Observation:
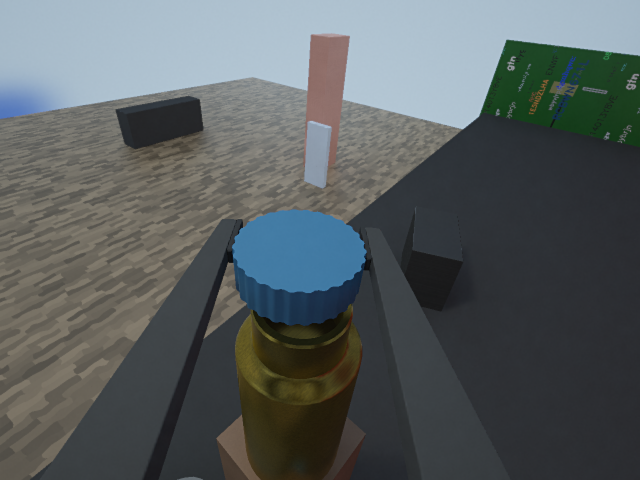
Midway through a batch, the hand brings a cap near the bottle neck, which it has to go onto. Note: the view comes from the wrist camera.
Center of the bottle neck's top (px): [302, 303]
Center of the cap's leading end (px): [298, 275]
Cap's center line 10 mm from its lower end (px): [299, 253]
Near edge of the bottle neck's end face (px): [300, 345]
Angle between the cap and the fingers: 90°
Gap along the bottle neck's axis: 14.3 mm
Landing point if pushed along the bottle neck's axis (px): [296, 303]

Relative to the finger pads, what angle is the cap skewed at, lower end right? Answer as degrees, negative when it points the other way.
0
